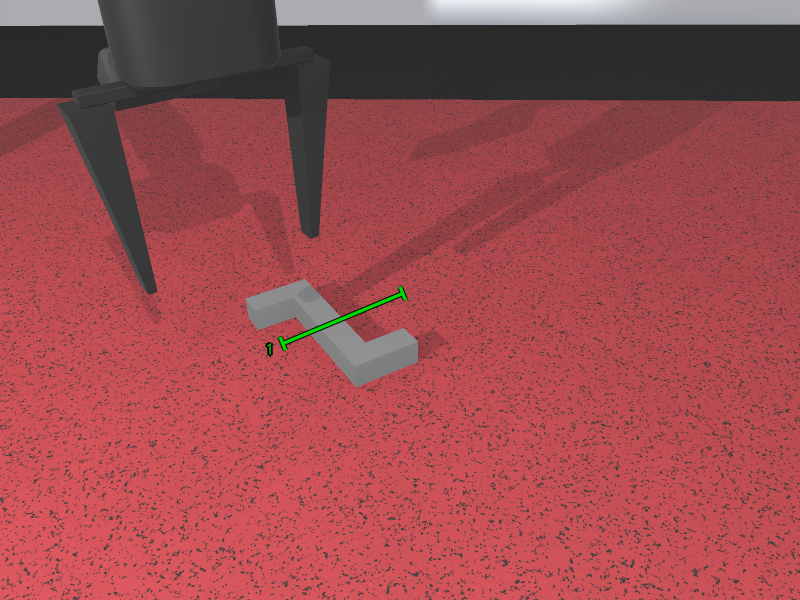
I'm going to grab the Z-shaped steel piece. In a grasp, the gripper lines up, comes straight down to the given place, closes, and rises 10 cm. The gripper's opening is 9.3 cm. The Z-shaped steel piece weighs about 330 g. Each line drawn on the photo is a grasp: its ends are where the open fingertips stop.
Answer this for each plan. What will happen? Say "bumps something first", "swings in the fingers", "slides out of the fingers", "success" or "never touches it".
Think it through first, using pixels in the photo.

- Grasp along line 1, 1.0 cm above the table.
Open fingertips: (282, 343) and (402, 293)
Way in: clear.
The fingers overlap it by 0.6 cm from their tips.
Width at the pads: 1.6 cm
Once gripped, the pads press on it head-on.
Weight: about 330 g
Center of mass: (328, 329), 0.2 cm horizontally from the middle of where it's gripped
The pads can hold that.
Answer: success
